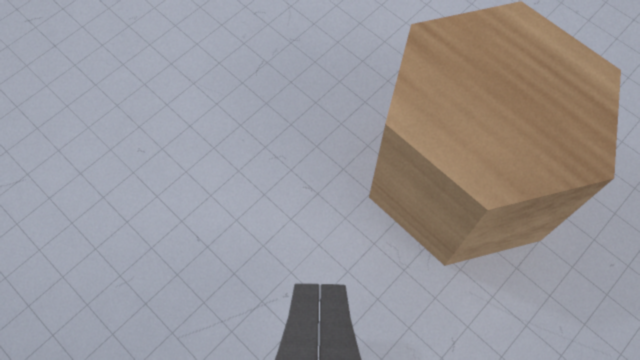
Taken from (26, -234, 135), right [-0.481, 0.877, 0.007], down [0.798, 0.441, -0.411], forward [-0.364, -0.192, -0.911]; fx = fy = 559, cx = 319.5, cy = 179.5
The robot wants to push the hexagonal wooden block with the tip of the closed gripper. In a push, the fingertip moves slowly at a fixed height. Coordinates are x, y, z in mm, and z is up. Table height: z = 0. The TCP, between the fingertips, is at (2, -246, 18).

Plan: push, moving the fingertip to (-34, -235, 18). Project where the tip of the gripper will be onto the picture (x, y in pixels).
(441, 180)

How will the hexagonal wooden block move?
It slides along with almost no turn.
